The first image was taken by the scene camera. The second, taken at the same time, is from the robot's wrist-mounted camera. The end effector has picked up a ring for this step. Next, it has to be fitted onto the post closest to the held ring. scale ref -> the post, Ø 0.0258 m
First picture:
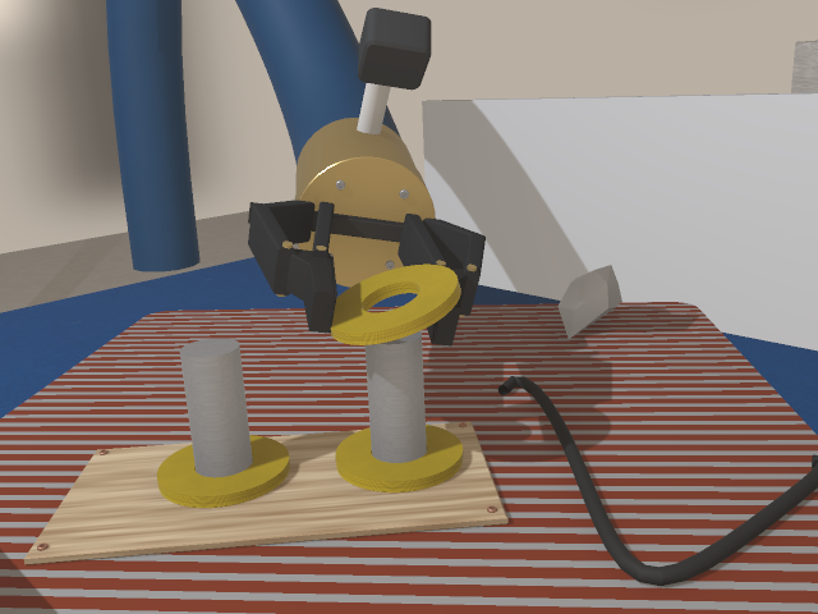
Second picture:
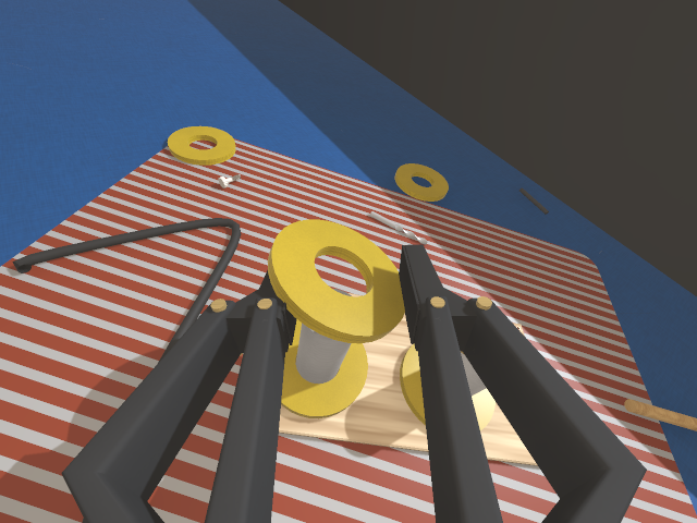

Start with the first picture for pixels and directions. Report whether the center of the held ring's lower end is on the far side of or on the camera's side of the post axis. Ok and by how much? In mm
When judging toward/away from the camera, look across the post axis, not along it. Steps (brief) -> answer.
The first picture: bottom at [394, 308], post at [393, 335]
The second picture: bottom at [338, 278], post at [333, 312]
Let g be the gap along the axis, d the offset away from the first picture's camera, and s the offset to the right in the first picture
s ≈ 1.3 mm
In the first picture it looks 11.6 mm out along the axis: 0.95 g + 0.31 d = 11.6
In the second picture it looks 14.2 mm out along the axis: 0.51 g - 0.86 d - 0.09 s = 14.2
Solving: g = 14.8 mm, d = -7.9 mm
Answer: 7.9 mm to the camera's side
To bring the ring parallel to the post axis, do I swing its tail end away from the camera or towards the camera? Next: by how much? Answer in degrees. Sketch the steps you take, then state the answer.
If it were straight, the ring would be seen about 74° from end-on
It's seen about 65° from end-on
Its tail end leans 74 - 65 = 9° towards the camera, so its bottom points away from the camera
Answer: 9 deg away
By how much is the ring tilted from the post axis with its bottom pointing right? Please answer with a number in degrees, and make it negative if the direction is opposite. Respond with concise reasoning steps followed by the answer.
Bottom at [394, 308]
10 mm back along its center line: [387, 288]
If it were straight, that would be at [393, 286]
The difference has a component of 5.8 px left
At about 2.32 px/mm, that's 5.8 / 2.32 = 2.5 mm
Its tail end leans asin(2.5 / 10) = 14° that way, so its bottom points right
Answer: 14
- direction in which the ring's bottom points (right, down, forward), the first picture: [0.29, 0.86, 0.42]
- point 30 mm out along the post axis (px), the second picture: [346, 272]
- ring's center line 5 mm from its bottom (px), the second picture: [344, 271]
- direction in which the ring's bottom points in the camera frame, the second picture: [-0.45, 0.64, 0.62]
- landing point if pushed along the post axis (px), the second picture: [333, 297]
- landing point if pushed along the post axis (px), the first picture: [396, 340]
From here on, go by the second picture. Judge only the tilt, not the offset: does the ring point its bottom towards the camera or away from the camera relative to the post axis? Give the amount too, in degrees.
10 deg towards
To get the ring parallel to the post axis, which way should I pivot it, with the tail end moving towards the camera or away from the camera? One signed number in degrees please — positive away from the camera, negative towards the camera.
-10
